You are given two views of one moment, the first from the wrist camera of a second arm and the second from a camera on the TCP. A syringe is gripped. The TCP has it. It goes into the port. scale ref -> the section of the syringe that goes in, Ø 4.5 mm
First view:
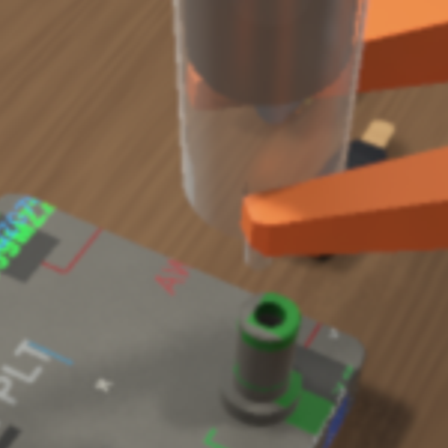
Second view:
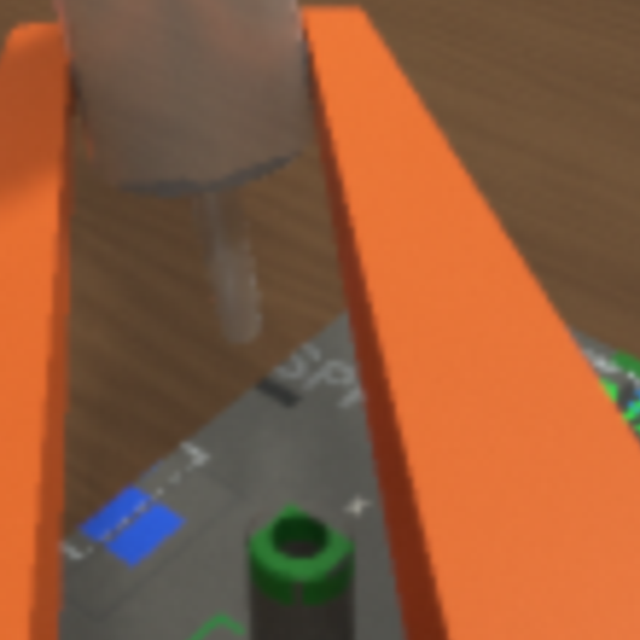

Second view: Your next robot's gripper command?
Tilt the syringe's tail end 7.9° right and 5.2° towards the camera, pivoting on its tip. Shift the syringe 4.3 mm right and 4.4 mm towards the camera. Then guide it straight in.
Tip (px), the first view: (258, 258)
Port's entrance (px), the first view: (270, 314)
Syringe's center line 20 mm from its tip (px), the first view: (262, 168)
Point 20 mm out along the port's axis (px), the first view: (282, 222)
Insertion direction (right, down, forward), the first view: [0.00, 0.55, 0.83]
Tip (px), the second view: (242, 331)
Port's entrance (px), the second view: (299, 536)
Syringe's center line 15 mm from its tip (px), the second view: (211, 175)
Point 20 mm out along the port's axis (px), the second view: (294, 349)
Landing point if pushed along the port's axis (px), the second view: (249, 499)
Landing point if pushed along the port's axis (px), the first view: (248, 341)

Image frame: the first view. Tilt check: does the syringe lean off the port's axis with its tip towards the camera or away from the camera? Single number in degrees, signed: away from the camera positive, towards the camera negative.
9.2

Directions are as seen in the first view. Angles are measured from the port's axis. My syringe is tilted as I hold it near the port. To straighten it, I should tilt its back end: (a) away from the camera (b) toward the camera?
a
